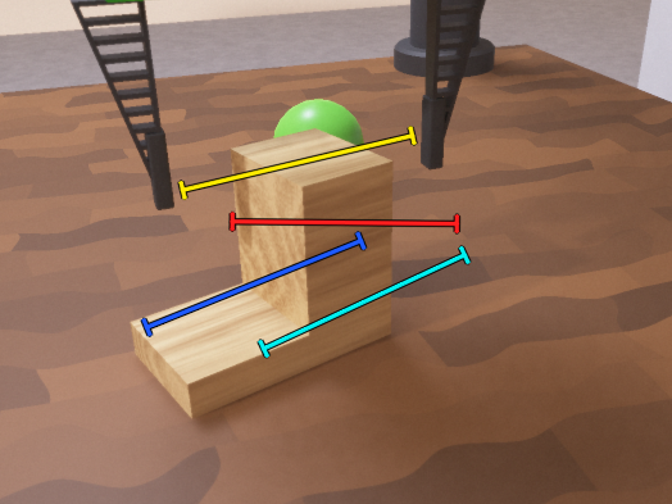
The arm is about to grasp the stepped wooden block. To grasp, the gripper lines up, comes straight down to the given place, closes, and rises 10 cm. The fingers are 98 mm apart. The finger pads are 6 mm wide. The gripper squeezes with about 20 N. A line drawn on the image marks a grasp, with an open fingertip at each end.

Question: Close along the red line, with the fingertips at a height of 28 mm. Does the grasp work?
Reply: No.
